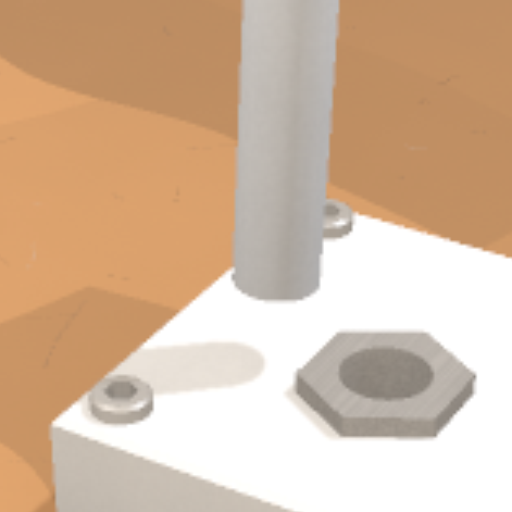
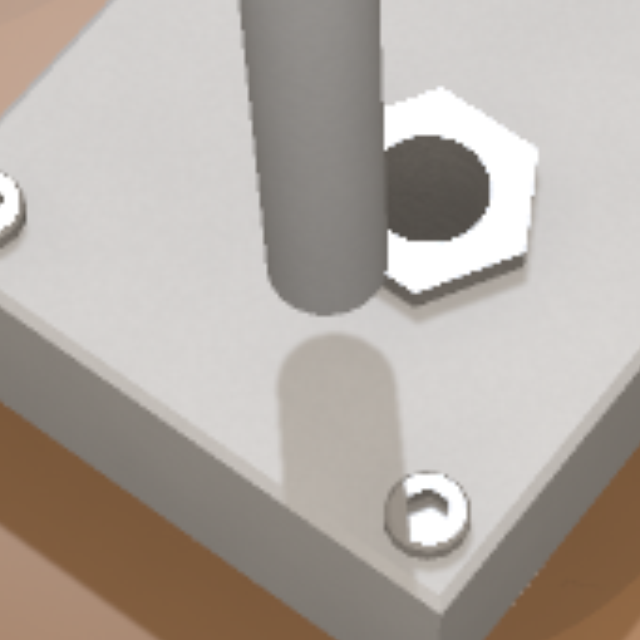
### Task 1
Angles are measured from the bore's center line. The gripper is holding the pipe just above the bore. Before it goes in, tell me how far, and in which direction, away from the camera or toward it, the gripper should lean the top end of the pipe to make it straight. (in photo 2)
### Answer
2 degrees, toward the camera
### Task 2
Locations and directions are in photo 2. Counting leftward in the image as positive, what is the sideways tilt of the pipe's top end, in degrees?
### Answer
3°
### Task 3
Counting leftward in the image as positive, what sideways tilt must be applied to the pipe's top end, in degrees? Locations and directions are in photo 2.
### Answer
-3°
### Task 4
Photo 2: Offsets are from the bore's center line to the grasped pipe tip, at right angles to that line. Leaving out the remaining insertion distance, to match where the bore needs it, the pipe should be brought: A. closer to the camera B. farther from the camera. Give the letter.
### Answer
B
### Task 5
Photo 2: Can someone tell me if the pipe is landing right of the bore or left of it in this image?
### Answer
It's landing left of it.
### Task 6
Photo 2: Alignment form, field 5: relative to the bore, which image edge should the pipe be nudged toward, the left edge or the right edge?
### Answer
Right edge
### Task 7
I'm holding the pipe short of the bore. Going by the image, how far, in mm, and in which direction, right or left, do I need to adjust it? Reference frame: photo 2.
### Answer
8 mm, right
